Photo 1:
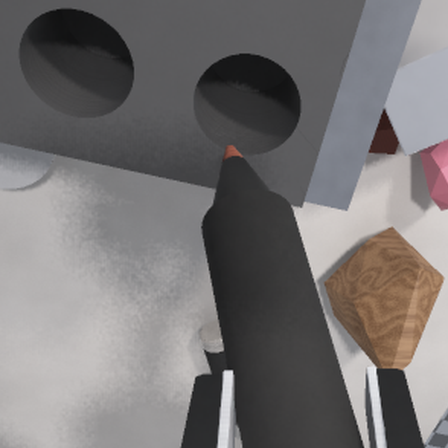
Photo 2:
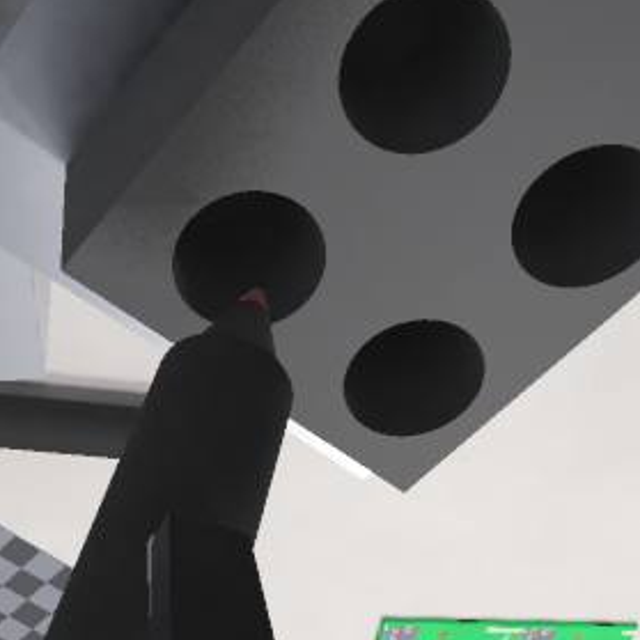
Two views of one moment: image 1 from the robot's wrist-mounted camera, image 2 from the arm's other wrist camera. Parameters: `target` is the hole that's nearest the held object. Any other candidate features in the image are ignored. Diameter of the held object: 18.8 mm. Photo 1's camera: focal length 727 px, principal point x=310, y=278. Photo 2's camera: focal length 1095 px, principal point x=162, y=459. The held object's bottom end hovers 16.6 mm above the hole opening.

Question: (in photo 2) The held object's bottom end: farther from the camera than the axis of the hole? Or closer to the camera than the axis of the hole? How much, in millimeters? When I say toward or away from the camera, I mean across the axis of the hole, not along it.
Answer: closer, 4.0 mm

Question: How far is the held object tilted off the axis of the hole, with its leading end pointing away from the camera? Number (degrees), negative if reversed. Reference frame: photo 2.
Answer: -1

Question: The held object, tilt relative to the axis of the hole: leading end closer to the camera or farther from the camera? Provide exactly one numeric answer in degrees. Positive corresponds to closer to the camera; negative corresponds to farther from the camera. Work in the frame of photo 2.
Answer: +1

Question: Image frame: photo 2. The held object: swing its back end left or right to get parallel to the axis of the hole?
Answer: right

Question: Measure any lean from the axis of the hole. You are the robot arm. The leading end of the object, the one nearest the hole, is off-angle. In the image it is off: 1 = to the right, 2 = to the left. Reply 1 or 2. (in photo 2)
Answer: 1
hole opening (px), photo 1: x=247, y=106
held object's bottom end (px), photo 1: x=229, y=148
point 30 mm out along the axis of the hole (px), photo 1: x=241, y=168
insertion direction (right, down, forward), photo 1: [-0.03, -0.61, 0.80]
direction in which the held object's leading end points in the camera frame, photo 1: [-0.23, -0.76, 0.60]
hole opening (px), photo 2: x=249, y=262
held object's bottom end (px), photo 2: x=257, y=293
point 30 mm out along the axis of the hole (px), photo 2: x=272, y=364
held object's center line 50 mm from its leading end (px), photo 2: x=175, y=532
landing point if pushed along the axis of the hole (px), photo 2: x=245, y=241
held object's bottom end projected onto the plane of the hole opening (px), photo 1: x=233, y=115

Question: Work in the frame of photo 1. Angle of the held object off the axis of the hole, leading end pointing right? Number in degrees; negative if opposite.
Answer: -14

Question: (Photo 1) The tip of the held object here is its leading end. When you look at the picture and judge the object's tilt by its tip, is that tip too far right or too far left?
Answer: The tip is too far left.

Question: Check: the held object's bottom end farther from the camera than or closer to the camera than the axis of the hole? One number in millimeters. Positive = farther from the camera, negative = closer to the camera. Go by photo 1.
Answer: +2.8

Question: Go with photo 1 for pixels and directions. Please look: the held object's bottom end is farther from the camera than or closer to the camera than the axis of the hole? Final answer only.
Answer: farther
